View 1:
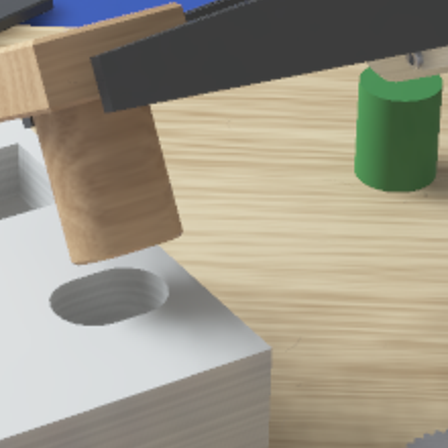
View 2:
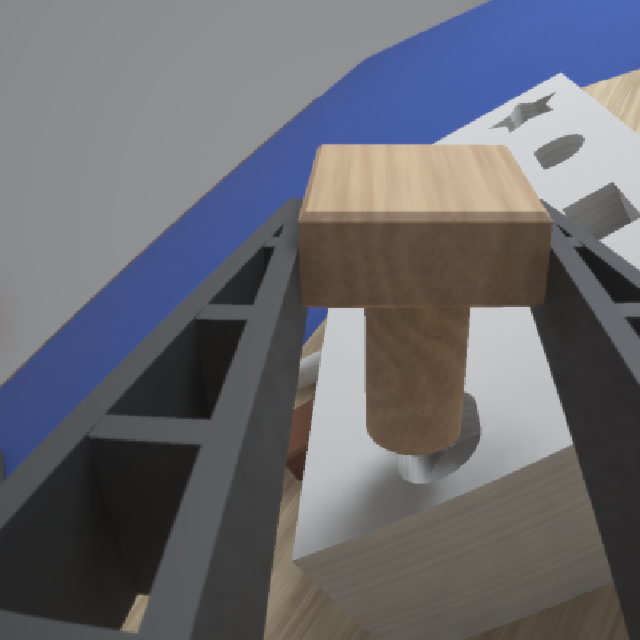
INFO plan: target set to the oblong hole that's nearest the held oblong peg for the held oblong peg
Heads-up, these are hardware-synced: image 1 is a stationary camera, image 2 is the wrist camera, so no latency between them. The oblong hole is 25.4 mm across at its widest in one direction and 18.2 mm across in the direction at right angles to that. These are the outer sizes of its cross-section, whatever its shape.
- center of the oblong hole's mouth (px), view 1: (109, 296)
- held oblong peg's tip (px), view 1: (128, 250)
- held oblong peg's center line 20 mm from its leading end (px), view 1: (103, 155)
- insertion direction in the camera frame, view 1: [-0.02, 0.85, 0.52]
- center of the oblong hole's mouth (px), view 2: (437, 434)
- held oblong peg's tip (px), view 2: (412, 415)
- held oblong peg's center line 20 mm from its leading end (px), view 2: (415, 322)
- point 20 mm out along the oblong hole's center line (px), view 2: (385, 362)
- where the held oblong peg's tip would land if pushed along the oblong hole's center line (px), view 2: (438, 449)
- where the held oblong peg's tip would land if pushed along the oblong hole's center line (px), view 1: (128, 290)

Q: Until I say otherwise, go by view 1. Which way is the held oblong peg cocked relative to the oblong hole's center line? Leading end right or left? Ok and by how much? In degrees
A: 15 degrees right

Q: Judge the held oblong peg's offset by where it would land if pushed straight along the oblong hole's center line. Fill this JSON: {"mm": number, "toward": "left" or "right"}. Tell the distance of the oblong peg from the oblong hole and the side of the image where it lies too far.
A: {"mm": 4, "toward": "right"}

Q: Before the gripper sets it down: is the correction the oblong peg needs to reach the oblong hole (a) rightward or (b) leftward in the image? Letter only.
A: b

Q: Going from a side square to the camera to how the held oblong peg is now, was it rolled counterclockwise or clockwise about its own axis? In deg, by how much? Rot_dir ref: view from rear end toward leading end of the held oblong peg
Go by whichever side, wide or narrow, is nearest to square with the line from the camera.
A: 26 degrees counterclockwise

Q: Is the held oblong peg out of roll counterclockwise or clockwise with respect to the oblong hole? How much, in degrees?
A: 1 degree counterclockwise

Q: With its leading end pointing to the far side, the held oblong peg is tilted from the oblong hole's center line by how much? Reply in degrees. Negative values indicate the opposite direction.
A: -28

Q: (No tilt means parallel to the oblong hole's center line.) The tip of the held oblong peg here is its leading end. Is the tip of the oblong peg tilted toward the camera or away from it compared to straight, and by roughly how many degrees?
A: Toward the camera, 28°

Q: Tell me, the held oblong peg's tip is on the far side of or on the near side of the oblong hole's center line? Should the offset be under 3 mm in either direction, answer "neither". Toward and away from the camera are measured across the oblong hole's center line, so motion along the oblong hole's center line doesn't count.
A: neither

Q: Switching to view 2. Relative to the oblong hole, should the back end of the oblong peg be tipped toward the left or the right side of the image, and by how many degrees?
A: Toward the left side, 29 degrees

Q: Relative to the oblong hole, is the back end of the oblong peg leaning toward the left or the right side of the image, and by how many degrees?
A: Toward the right side, 29 degrees

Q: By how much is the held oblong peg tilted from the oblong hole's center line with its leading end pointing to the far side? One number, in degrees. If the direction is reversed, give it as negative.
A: 11

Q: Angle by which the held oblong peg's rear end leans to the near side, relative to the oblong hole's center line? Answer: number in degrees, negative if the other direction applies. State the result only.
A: 11
